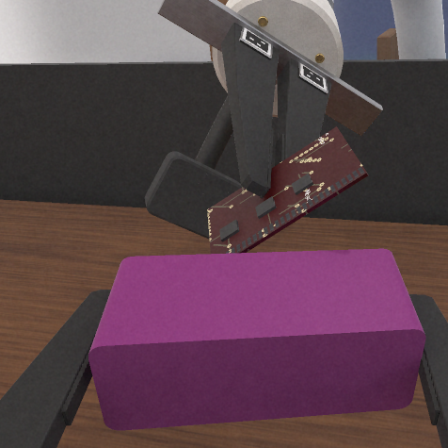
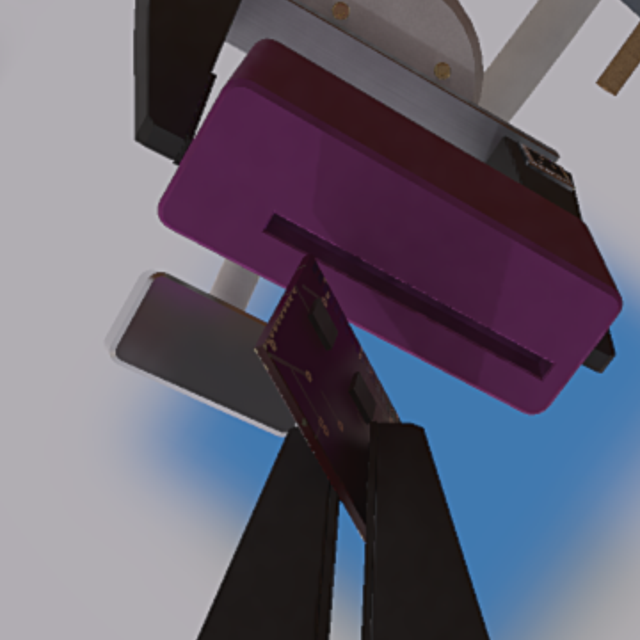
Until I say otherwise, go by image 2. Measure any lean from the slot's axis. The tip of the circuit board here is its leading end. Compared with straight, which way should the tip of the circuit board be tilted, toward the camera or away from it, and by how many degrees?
Toward the camera, 3°
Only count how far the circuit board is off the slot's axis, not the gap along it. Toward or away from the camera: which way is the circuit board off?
Away from the camera
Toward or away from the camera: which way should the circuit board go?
Toward the camera
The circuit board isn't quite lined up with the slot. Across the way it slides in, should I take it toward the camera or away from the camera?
toward
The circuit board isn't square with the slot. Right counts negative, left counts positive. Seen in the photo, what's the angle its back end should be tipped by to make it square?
-5°
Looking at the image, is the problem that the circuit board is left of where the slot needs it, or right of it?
It's left of it.
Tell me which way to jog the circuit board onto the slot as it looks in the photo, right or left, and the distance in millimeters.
Right, 6 millimeters
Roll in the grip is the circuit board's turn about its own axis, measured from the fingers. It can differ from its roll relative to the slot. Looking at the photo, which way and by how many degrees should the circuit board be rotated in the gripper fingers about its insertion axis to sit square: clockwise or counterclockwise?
clockwise, 26°
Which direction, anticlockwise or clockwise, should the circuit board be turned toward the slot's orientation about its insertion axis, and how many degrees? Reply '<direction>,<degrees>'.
anticlockwise,33
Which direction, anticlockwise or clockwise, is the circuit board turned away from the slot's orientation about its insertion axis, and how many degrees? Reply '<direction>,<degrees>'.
clockwise,33
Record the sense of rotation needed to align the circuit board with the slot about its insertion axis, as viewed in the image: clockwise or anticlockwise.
anticlockwise
